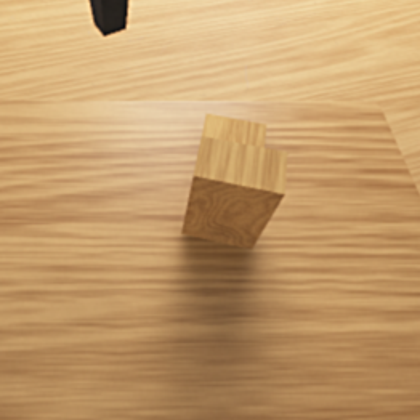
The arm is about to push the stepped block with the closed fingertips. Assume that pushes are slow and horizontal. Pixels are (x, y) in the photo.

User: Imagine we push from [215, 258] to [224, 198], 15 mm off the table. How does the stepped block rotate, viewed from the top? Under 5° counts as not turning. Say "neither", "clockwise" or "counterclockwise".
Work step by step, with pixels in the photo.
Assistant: In the photo, it goes mostly up.
The center of mass is at [229, 186]. Projected to the push's height, it's at [225, 196].
The push's line passes through the center of mass.
Pushing up, through the center of mass, slides it with almost no turn.
Answer: neither
